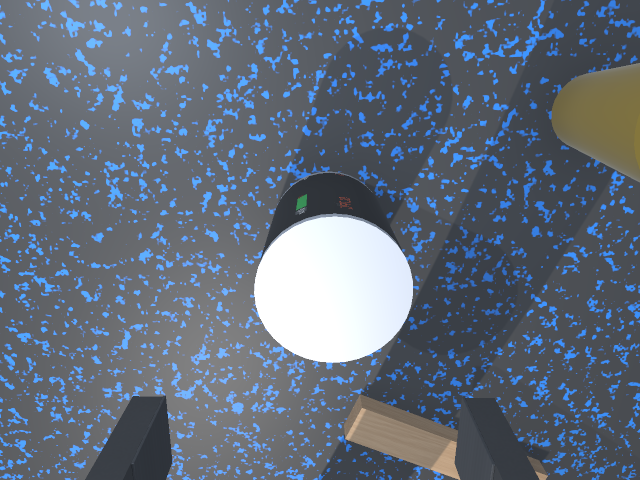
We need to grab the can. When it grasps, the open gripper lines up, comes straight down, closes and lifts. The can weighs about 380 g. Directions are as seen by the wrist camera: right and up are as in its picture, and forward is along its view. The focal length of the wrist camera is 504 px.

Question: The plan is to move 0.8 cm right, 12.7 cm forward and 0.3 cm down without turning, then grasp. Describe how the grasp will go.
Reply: It slips out as the fingers close.

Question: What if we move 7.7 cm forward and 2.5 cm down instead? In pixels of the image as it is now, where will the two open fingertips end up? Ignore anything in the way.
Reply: (221, 419) and (410, 420)

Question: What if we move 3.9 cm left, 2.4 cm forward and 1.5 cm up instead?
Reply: (73, 357) and (322, 358)
